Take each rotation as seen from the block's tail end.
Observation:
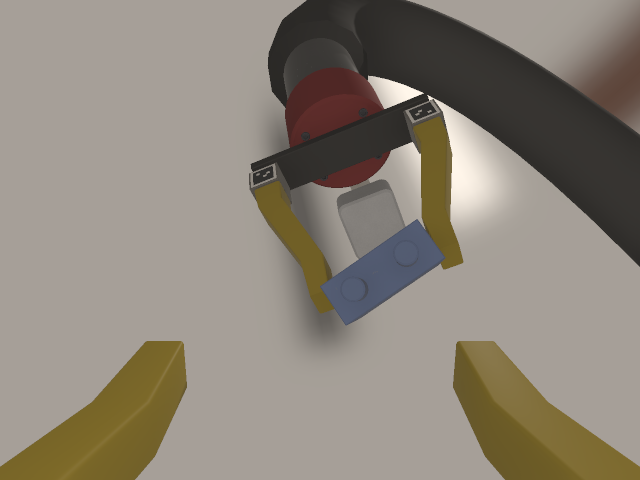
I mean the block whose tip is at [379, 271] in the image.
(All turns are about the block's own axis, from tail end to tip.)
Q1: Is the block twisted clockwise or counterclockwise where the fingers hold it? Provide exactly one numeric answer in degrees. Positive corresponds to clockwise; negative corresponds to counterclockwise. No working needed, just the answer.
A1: 15
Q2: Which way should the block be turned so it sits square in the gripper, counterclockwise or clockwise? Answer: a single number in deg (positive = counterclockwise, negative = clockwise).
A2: 15
